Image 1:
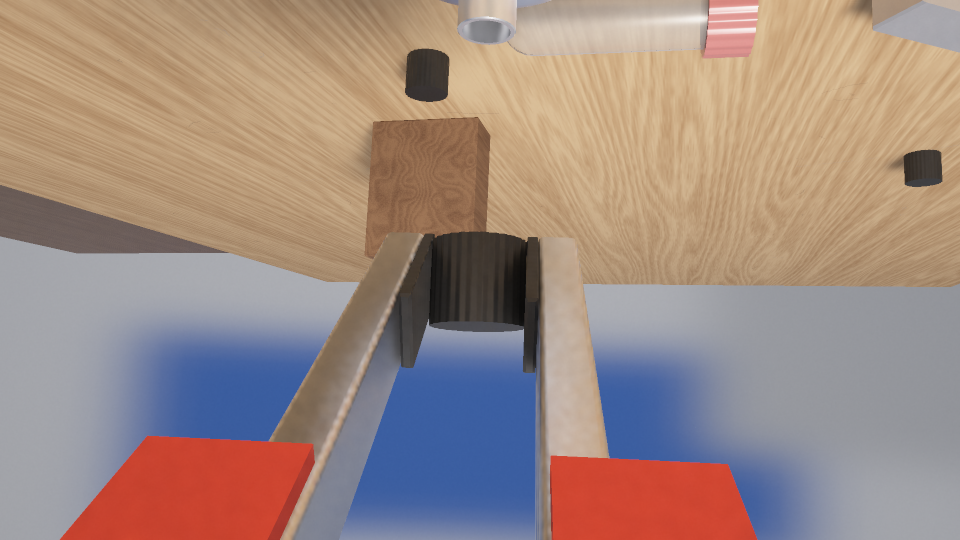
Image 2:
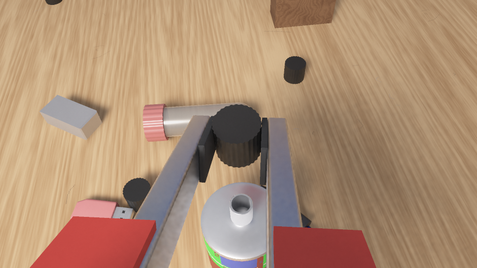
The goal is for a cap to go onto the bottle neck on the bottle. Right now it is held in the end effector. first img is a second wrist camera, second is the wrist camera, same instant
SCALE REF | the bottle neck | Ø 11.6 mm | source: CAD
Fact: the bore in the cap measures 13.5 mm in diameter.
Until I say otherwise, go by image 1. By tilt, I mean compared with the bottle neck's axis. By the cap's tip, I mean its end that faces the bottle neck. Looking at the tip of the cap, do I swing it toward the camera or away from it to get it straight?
Toward

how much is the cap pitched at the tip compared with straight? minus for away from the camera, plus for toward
-2°

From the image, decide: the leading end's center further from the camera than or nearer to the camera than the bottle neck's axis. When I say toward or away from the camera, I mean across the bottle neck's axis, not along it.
Further
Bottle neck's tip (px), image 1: (486, 32)
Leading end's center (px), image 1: (479, 242)
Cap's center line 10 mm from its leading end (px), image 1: (478, 293)
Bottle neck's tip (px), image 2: (241, 203)
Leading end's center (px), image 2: (238, 148)
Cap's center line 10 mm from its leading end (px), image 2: (237, 133)
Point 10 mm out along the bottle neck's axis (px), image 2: (240, 193)
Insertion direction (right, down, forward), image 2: [0.03, 0.61, 0.79]
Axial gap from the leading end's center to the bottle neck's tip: 41.5 mm
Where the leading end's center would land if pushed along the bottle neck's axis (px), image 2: (241, 197)
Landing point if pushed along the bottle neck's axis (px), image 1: (488, 40)
